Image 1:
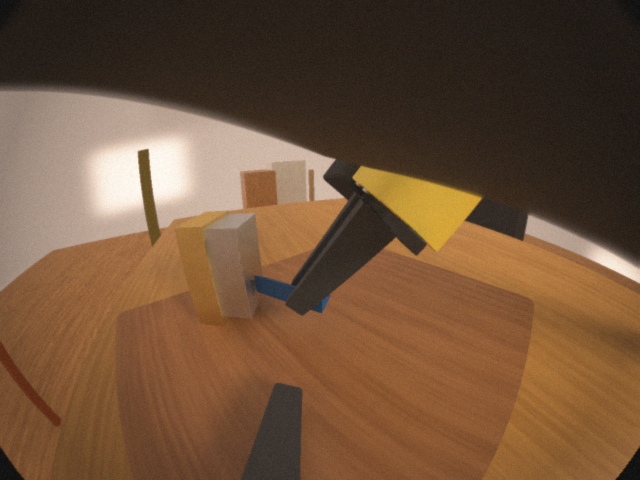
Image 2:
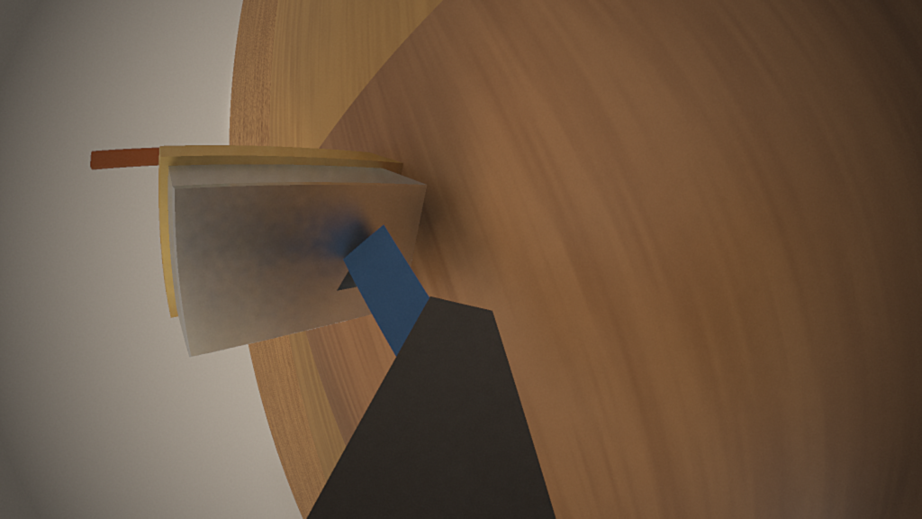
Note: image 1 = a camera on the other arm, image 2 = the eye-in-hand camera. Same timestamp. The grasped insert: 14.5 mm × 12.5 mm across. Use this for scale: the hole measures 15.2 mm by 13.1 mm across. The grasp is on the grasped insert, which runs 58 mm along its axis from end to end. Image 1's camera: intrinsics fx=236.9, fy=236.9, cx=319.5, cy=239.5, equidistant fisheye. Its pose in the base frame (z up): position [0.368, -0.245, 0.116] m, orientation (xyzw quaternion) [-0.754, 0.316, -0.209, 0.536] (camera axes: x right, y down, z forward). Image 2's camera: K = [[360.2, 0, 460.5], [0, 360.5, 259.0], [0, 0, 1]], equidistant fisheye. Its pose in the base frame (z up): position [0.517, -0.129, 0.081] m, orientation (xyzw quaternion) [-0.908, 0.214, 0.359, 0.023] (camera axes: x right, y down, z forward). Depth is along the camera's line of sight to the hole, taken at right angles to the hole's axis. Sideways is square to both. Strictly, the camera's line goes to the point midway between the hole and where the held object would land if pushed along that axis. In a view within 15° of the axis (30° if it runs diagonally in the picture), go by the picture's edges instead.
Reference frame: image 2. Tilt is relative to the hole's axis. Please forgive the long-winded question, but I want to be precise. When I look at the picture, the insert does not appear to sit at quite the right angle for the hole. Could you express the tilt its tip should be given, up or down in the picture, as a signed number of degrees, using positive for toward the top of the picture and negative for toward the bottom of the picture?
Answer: -21.6°
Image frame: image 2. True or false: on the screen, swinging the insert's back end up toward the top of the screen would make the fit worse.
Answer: False
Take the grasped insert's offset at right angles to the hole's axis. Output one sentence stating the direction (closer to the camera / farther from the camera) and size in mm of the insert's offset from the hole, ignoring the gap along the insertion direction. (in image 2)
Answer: The insert is 4 mm closer to the camera.
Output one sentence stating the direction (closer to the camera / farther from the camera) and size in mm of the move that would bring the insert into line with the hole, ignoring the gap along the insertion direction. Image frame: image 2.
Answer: Move it 4 mm farther from the camera.
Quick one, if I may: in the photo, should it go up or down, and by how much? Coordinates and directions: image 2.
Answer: Down, 7 mm
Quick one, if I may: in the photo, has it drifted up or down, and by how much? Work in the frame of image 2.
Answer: Up, 7 mm
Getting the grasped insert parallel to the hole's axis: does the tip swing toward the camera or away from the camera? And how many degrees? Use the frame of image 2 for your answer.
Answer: away, 15.8 degrees
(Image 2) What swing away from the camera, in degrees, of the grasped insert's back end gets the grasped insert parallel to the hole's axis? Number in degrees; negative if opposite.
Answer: -15.8
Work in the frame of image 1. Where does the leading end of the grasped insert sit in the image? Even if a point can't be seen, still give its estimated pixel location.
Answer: (259, 281)
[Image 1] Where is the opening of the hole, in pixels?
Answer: (253, 286)
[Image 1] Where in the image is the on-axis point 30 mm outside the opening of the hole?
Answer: (293, 287)
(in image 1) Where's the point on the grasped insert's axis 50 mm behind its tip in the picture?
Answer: (314, 298)
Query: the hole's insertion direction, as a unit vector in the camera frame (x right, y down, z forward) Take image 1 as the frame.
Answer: [-1.00, 0.01, 0.05]
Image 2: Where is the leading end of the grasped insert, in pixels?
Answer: (371, 246)
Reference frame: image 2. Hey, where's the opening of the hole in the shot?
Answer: (361, 272)
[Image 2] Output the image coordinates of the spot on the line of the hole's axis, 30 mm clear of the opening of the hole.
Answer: (433, 327)
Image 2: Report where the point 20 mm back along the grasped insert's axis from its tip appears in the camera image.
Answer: (407, 307)
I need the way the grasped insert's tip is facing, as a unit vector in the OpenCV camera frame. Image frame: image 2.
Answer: [-0.54, -0.75, 0.37]
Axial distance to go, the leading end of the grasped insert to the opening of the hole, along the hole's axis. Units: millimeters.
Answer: 2 mm
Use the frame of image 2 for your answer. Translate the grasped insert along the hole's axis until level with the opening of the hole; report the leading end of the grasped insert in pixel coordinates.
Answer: (367, 243)
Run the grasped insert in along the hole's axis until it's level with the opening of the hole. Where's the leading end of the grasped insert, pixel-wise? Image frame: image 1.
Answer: (256, 281)
